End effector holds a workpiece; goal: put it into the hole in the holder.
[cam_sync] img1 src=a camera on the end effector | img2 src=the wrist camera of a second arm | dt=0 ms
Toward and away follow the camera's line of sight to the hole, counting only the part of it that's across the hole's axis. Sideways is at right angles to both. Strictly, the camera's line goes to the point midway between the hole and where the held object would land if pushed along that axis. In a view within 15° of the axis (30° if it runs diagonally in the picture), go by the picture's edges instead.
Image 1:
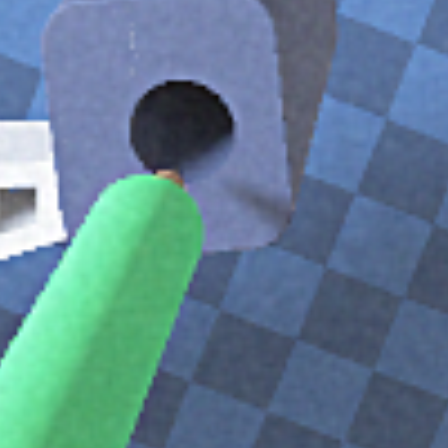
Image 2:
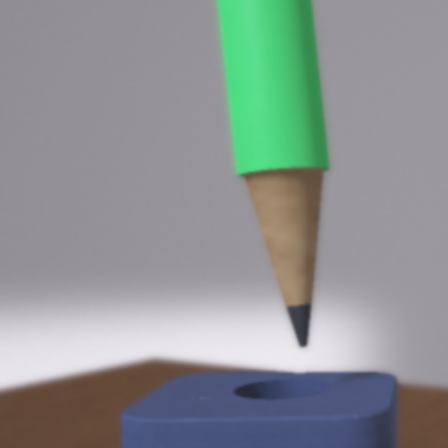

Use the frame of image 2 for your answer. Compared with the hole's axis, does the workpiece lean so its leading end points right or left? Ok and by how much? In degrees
5° right

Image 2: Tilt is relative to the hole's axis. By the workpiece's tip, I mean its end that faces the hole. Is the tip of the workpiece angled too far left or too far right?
Too far right

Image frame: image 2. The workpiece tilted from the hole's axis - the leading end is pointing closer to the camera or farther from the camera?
Closer

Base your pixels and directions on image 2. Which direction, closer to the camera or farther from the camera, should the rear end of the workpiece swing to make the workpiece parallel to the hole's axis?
Closer
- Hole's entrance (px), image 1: [182, 131]
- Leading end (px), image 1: [175, 172]
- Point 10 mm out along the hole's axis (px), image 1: [166, 168]
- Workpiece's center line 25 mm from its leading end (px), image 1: [138, 249]
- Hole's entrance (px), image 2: [282, 388]
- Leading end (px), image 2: [303, 347]
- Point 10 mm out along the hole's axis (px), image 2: [281, 302]
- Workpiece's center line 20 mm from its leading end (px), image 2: [284, 174]
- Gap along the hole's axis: 4.8 mm
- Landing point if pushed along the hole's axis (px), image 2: [304, 388]
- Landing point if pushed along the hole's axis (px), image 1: [182, 155]

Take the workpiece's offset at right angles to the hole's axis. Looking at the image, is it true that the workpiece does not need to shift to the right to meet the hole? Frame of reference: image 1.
Yes

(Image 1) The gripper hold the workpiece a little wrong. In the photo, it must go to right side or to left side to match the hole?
Left side

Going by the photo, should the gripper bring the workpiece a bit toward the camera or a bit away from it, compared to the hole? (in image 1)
A bit toward the camera, 2.3 mm.

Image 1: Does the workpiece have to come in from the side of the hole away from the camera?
Yes
